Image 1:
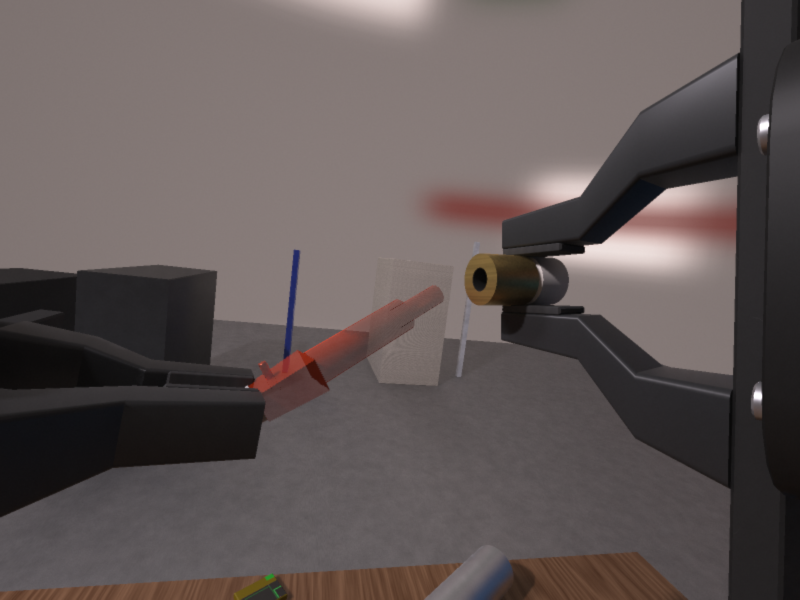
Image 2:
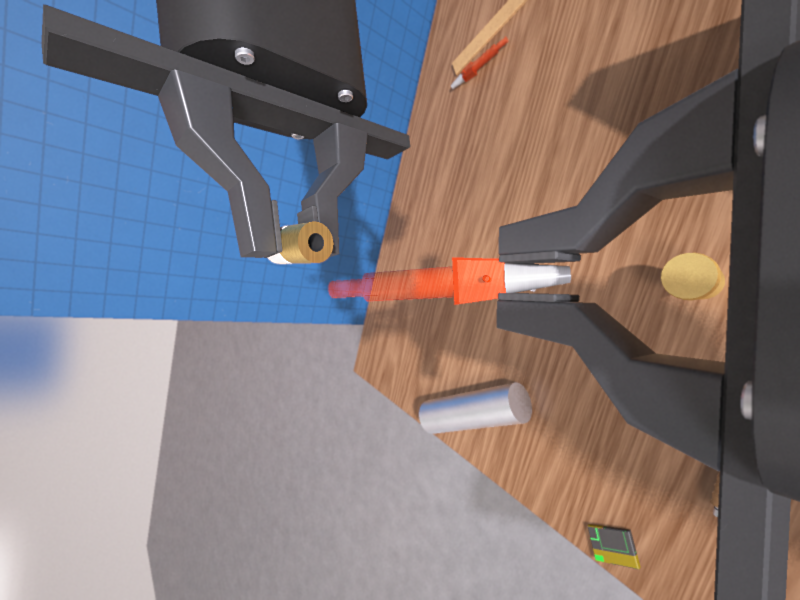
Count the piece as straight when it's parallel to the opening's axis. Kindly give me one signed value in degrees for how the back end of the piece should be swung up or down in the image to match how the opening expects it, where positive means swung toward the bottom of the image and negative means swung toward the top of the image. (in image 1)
-26°

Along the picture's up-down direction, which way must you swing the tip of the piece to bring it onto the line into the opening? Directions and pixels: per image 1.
Downward

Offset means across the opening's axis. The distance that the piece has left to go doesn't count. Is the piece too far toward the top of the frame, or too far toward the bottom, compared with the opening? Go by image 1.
Too far toward the bottom

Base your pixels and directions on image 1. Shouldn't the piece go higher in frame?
Yes

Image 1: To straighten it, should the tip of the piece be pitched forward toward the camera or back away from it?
The tip should be pitched forward toward the camera.

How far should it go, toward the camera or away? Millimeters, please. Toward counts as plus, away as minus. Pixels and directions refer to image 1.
+14.2 mm
